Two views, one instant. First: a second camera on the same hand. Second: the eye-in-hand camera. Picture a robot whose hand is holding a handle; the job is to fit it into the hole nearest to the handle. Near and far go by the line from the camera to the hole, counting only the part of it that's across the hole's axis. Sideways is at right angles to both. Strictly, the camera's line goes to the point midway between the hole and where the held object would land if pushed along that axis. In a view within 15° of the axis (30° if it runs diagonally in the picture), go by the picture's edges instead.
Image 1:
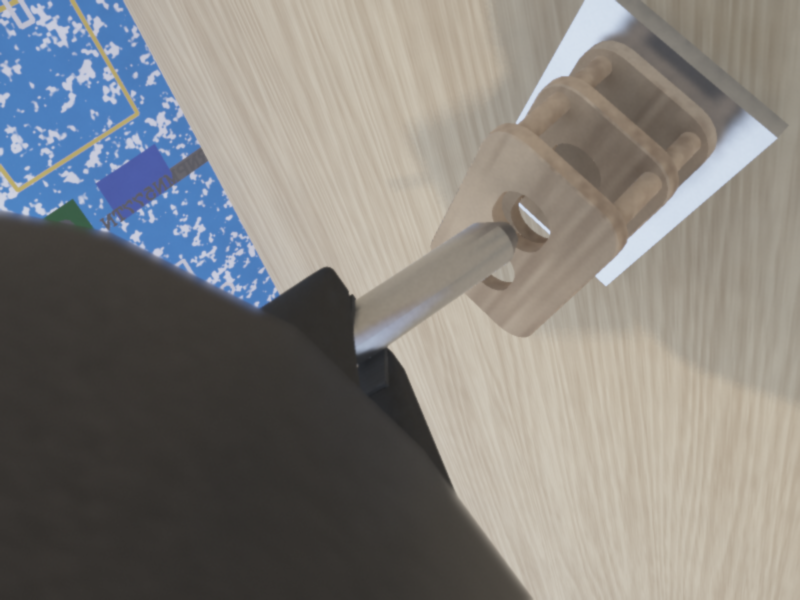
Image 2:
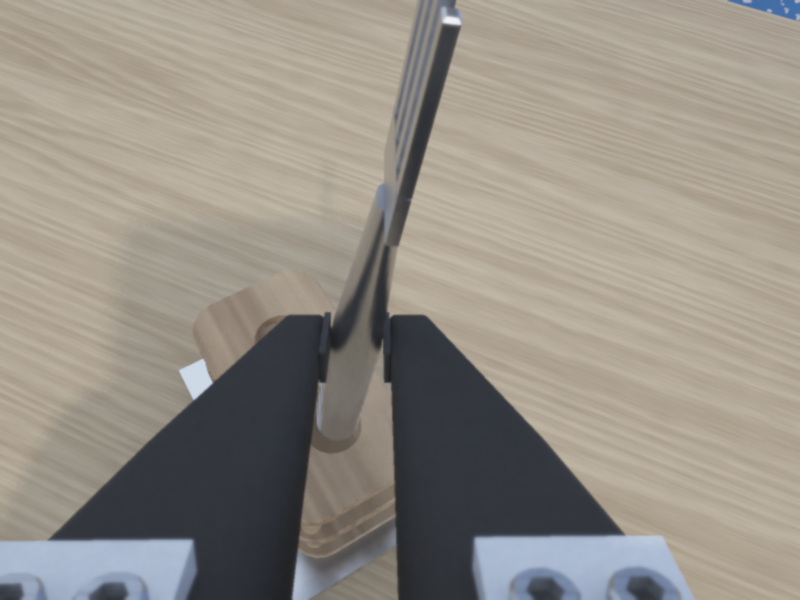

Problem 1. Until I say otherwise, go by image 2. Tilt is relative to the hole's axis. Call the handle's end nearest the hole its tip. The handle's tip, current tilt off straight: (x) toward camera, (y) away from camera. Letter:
x
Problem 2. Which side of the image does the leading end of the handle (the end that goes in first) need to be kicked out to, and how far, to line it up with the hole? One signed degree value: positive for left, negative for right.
-8°
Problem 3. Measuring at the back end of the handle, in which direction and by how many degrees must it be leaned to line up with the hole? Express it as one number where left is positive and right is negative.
+8°
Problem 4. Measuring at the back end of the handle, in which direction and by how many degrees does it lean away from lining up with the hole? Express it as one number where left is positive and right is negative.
-8°
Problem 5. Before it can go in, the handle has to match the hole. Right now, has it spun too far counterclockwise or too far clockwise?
clockwise
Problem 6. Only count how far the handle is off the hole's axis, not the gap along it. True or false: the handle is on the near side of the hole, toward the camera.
True
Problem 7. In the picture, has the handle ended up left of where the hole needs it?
No
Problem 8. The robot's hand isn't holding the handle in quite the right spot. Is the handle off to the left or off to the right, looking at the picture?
It's off to the right.
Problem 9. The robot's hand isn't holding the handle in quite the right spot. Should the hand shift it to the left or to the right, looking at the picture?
It should shift it to the left.
